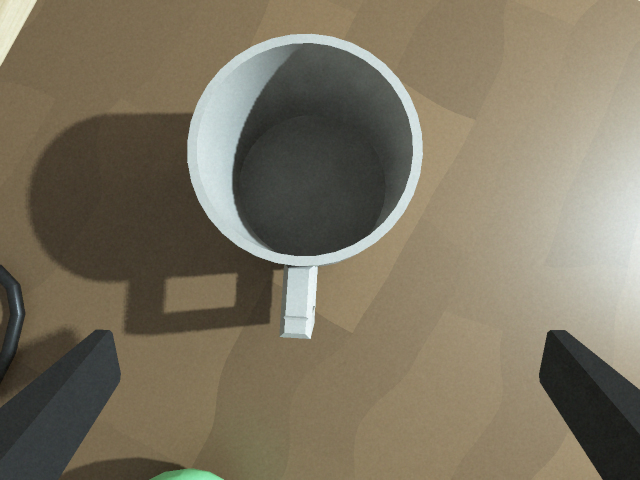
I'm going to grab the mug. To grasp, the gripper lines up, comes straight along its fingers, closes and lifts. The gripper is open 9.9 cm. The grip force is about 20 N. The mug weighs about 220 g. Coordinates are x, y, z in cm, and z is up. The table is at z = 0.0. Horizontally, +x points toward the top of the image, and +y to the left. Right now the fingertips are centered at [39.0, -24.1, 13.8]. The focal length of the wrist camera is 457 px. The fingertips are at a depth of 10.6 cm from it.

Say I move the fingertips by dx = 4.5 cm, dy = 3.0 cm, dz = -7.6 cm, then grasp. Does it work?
No
